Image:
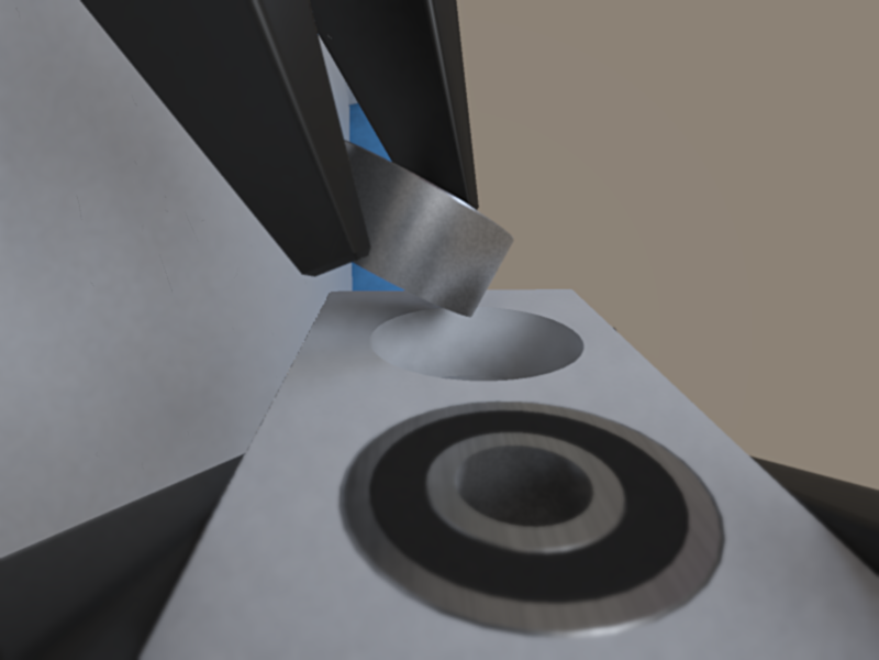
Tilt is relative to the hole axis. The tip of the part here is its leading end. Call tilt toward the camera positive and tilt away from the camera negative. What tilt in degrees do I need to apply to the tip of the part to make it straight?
-10.1°
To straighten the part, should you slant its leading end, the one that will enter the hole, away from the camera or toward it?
away
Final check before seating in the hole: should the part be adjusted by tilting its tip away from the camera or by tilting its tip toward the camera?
It should be adjusted by tilting its tip 10.1° away from the camera.
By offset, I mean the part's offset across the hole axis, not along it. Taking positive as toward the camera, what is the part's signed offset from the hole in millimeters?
-8.2 mm
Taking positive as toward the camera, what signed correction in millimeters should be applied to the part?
+8.2 mm
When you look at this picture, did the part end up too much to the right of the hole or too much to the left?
left
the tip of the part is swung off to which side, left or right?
left
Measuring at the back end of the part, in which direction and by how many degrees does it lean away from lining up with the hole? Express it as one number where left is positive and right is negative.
-28.2°
